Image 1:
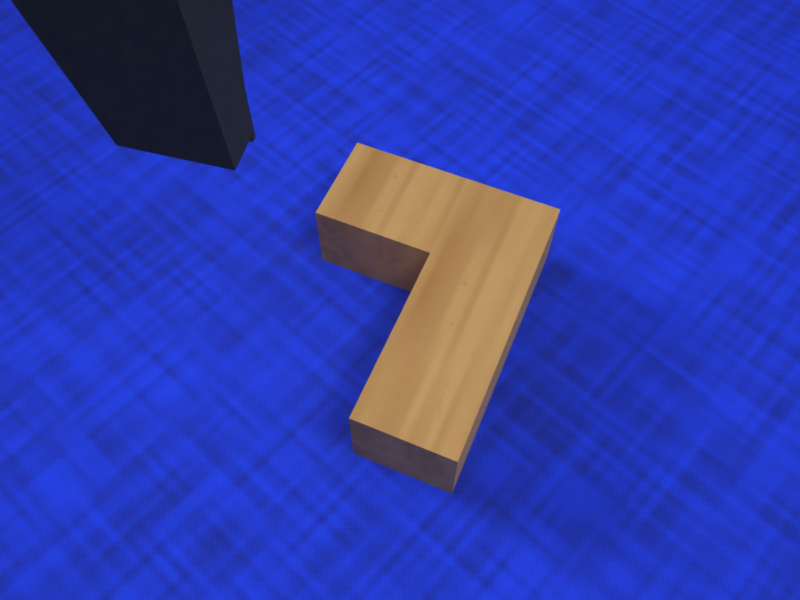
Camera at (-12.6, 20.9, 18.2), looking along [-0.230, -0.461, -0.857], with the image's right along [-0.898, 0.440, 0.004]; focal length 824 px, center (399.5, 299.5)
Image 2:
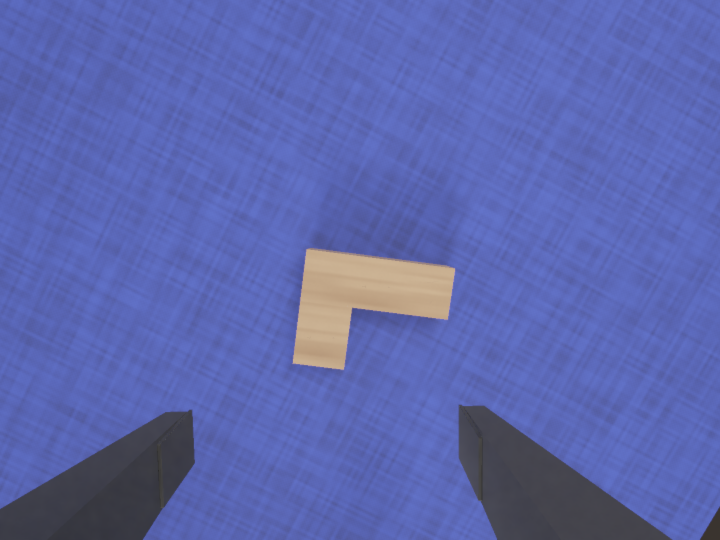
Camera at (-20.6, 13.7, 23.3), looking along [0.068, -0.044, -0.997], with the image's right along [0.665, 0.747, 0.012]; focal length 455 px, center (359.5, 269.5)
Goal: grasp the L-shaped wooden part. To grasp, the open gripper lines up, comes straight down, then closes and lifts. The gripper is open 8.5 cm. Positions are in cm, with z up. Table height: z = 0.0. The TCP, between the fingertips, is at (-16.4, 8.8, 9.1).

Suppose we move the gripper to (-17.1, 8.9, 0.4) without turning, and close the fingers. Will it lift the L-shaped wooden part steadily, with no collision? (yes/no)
yes

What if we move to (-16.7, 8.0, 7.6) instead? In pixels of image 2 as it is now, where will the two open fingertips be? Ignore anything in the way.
(187, 428) and (426, 423)

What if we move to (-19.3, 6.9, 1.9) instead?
(175, 351) and (354, 348)
